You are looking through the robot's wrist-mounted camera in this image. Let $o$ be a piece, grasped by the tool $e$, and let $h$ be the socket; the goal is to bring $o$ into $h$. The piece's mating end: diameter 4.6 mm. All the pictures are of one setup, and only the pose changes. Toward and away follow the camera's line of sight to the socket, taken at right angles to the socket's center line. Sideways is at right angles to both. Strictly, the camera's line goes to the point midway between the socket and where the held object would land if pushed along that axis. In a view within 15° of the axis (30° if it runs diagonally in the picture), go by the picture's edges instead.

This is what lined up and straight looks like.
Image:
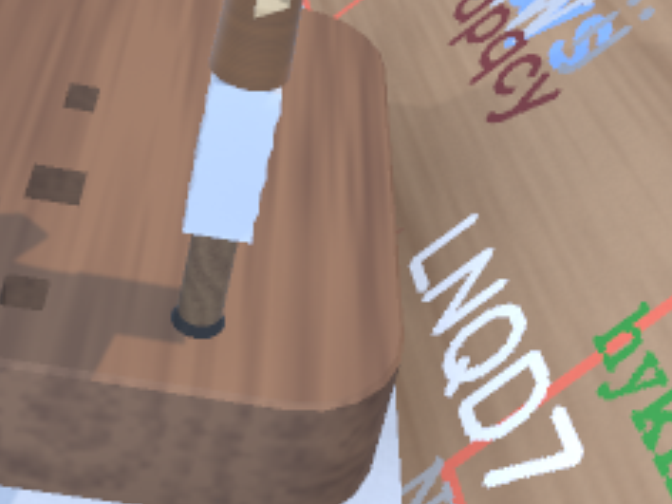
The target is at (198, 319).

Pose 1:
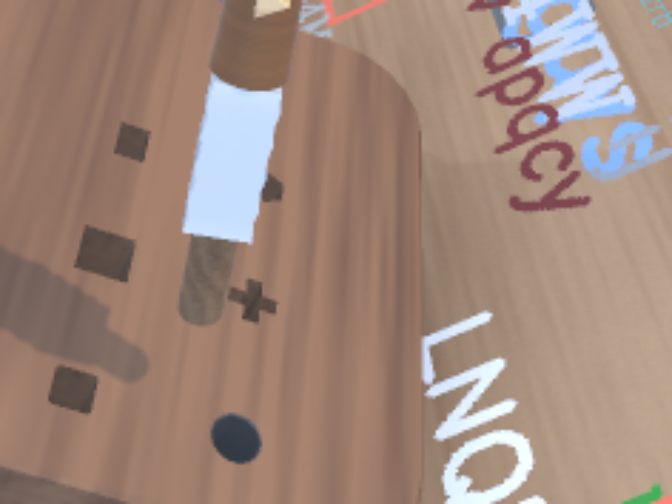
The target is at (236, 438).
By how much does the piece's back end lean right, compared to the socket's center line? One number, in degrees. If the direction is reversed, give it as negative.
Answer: -14
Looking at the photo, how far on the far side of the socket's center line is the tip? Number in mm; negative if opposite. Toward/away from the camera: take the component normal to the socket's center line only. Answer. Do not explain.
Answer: 1.5
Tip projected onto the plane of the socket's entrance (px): (163, 375)

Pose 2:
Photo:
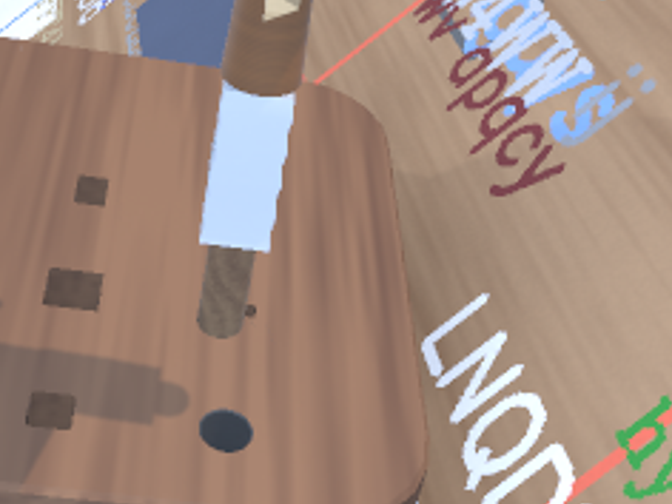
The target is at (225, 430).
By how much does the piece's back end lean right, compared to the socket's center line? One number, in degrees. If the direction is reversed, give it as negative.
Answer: -2
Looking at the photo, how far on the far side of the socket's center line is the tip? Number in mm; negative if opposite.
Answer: 2.8
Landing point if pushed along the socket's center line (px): (202, 404)

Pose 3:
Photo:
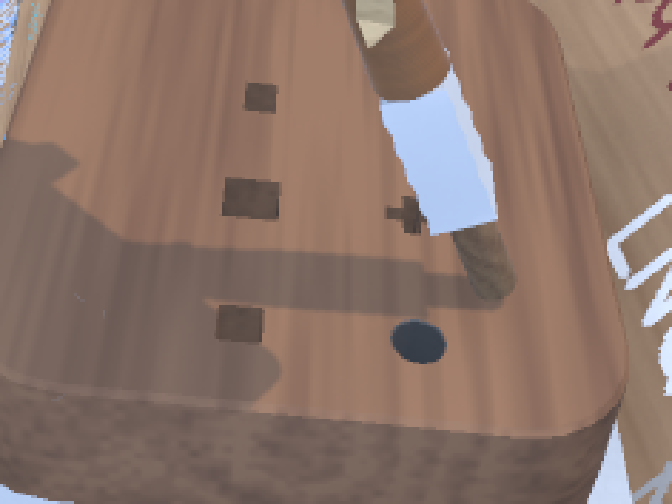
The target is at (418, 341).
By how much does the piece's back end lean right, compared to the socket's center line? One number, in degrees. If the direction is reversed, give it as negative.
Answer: -25
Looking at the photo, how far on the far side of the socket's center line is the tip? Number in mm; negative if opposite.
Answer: 8.8
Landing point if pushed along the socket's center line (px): (492, 294)
